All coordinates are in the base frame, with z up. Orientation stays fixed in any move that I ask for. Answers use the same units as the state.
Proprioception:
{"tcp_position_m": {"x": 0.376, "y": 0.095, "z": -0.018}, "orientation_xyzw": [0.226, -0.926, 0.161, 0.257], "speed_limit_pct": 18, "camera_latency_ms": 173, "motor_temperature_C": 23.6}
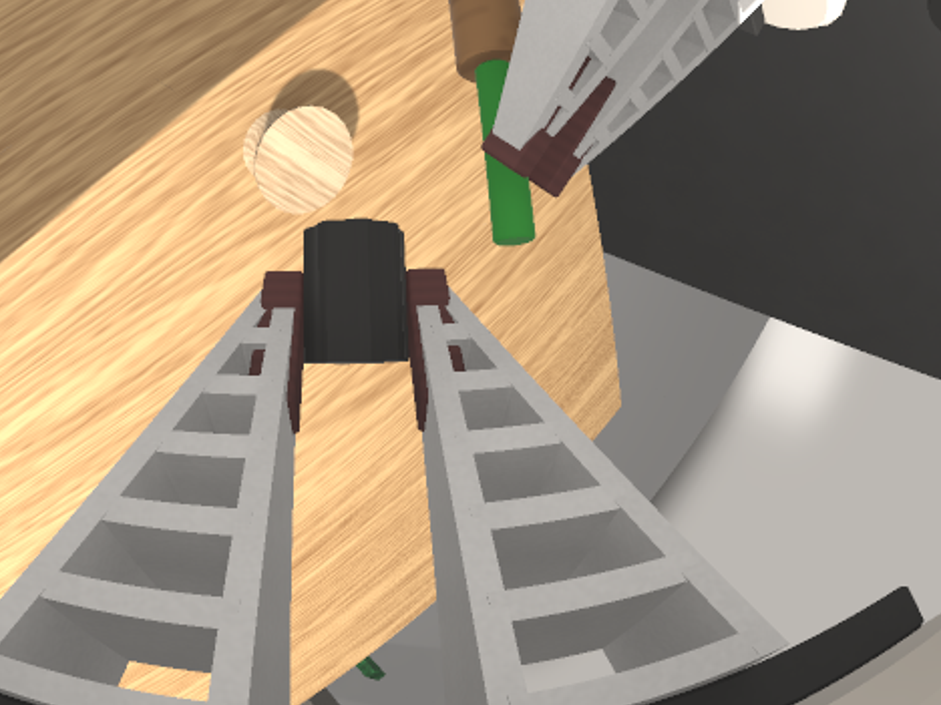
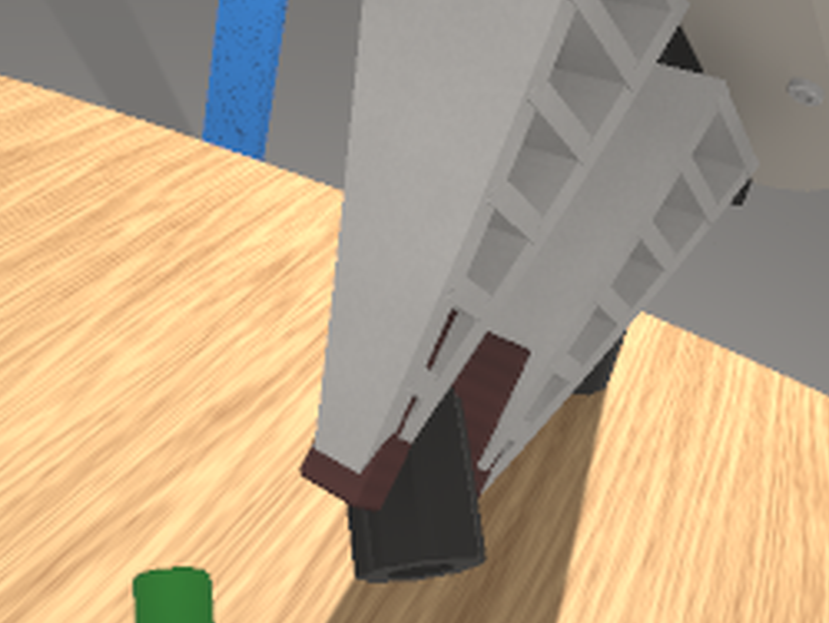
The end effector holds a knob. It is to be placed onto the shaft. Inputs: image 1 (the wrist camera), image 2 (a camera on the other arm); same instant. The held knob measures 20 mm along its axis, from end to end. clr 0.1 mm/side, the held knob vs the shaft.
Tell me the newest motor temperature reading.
23.6 C
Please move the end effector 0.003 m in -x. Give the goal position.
{"x": 0.373, "y": 0.095, "z": -0.018}
